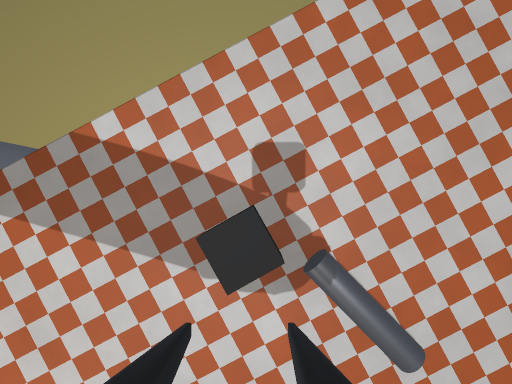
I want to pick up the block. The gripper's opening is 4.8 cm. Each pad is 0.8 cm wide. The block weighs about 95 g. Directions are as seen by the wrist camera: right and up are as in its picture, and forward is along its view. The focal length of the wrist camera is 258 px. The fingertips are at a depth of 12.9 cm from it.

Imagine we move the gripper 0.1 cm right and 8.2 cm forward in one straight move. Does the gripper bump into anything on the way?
No.
